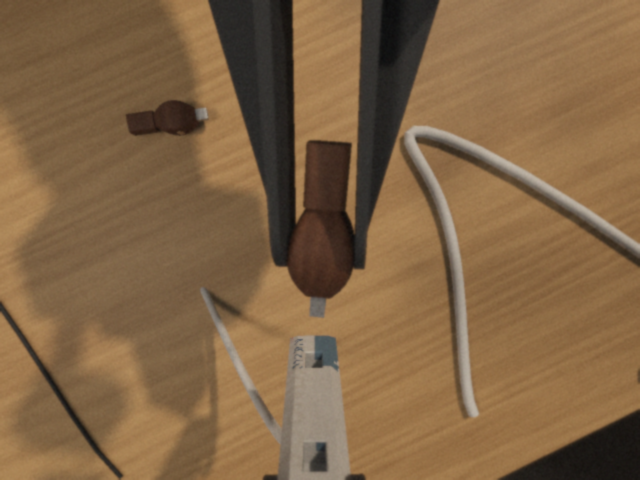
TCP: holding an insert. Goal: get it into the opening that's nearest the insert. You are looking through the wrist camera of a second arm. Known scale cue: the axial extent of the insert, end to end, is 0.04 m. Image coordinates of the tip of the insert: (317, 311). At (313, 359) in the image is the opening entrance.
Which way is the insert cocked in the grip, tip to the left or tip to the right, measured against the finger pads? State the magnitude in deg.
4 degrees left

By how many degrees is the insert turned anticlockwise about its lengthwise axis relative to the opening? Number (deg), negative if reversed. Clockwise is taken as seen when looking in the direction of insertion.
-6

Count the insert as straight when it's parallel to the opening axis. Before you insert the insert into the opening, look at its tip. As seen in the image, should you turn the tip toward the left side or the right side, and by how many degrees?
The right side, 4 degrees

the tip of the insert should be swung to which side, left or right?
right

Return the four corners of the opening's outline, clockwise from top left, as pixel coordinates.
(305, 352), (322, 351), (322, 367), (304, 367)

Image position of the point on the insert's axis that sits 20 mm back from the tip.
(323, 233)

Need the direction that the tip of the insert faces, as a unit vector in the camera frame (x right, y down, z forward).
[-0.06, 0.94, 0.33]

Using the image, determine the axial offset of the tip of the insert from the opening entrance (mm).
13

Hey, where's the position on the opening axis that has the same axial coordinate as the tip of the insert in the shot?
(313, 313)

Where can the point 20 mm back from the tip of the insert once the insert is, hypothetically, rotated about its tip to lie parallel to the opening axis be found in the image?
(317, 233)

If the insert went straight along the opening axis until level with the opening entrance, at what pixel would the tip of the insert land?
(317, 357)
